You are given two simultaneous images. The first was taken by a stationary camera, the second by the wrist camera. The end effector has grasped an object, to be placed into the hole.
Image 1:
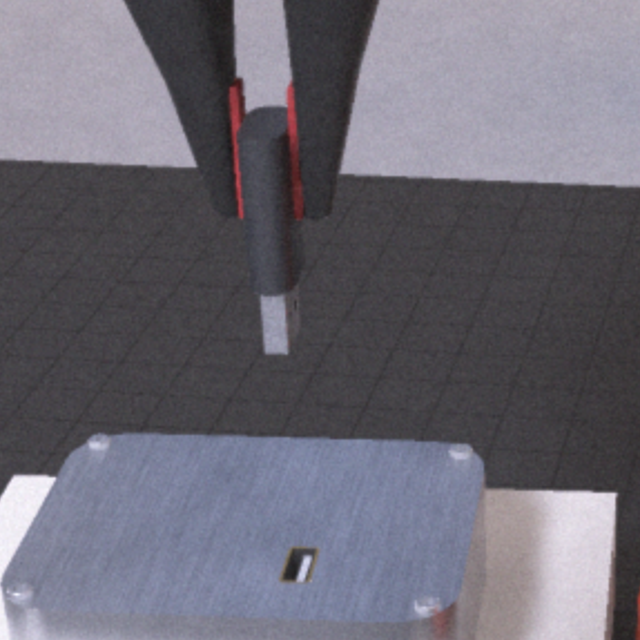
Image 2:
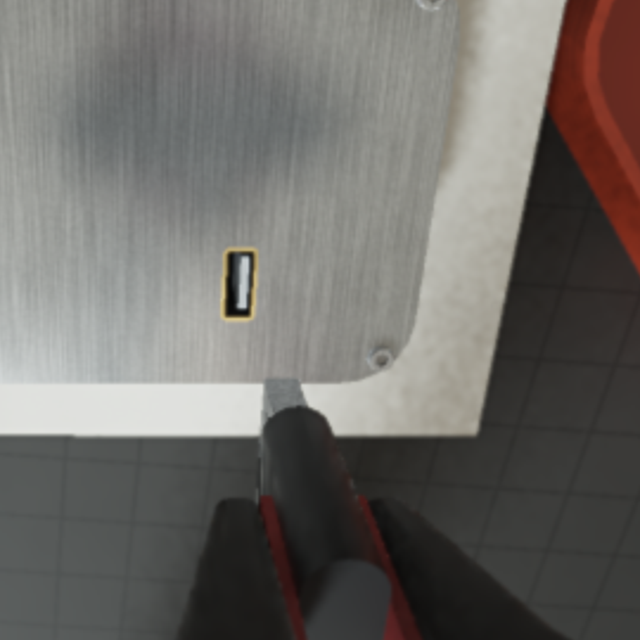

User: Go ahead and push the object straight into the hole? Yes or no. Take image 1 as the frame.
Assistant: Yes. It's lined up and straight, so guide it straight in.

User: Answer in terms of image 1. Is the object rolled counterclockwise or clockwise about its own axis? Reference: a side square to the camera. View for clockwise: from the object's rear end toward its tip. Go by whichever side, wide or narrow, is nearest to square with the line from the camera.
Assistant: clockwise

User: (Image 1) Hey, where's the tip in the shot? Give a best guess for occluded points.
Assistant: [282, 340]

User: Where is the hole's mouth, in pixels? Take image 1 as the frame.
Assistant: [299, 564]

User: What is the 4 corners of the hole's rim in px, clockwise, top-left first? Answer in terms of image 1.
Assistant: [292, 548], [317, 549], [306, 581], [281, 581]

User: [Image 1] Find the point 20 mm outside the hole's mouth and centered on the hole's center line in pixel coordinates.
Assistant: [292, 472]

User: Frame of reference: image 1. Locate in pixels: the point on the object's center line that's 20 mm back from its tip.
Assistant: [274, 234]

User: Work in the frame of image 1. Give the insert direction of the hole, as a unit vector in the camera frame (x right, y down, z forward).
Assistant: [0.03, 0.83, 0.55]

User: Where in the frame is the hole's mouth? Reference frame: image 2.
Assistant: [239, 284]

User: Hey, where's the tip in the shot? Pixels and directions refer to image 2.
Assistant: [277, 418]

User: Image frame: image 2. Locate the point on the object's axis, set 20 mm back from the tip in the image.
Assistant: [303, 508]

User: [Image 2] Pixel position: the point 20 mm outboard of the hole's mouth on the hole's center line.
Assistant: [252, 332]

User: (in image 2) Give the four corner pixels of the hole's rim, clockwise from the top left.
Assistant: [227, 251], [255, 251], [251, 317], [223, 317]

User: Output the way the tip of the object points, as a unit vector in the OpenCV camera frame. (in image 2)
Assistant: [0.00, -0.46, 0.89]

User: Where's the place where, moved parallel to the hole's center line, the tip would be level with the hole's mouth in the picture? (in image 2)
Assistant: [239, 284]

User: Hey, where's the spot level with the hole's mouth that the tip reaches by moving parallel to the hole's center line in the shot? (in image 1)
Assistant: [299, 564]
